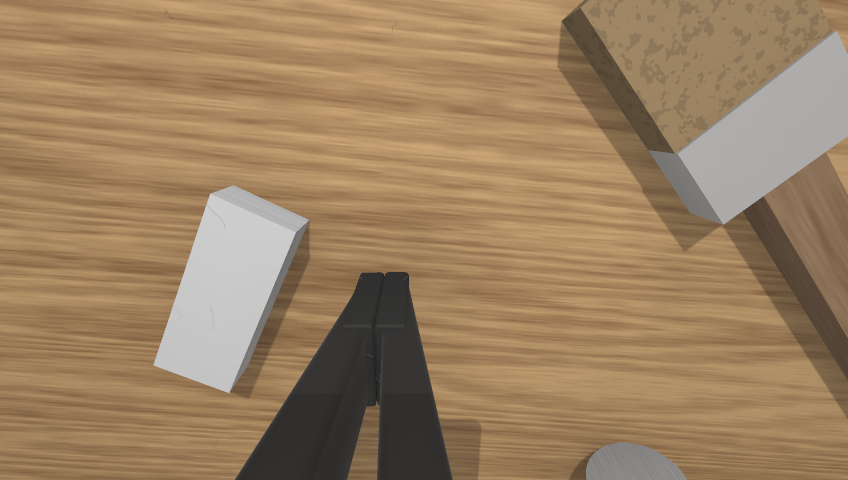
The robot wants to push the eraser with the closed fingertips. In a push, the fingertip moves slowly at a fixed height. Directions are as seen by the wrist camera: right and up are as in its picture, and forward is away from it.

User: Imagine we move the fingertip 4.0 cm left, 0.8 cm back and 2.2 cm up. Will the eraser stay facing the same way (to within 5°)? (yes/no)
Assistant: no

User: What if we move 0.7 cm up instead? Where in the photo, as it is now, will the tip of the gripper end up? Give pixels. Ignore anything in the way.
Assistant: (385, 283)
